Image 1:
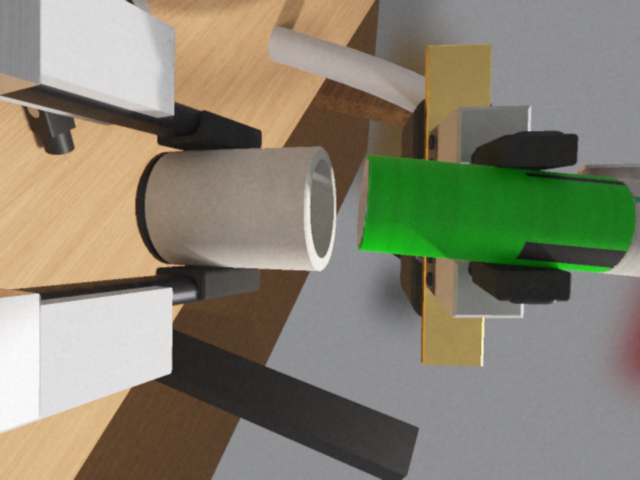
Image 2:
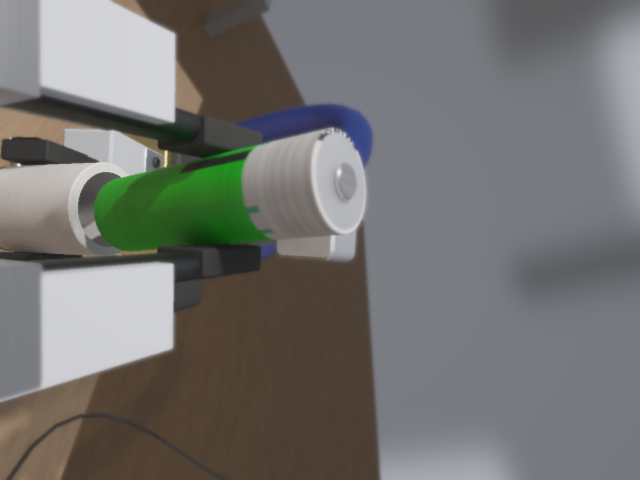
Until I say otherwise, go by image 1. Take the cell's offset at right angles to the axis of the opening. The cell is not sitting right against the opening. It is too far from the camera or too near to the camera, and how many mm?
Too far from the camera, by 1.5 mm.

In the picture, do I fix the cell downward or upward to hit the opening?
Fix it downward in the picture.

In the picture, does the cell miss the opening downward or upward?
It misses upward in the picture.

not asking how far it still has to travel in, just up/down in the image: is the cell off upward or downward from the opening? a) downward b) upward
b

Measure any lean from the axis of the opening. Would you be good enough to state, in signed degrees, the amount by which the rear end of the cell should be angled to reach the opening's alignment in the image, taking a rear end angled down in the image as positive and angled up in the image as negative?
-5°

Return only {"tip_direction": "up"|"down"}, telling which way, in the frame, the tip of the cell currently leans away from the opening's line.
{"tip_direction": "up"}

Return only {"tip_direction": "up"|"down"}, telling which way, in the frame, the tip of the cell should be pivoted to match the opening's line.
{"tip_direction": "down"}

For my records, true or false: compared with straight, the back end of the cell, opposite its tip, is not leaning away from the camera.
False

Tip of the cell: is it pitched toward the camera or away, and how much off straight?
Toward, 14°
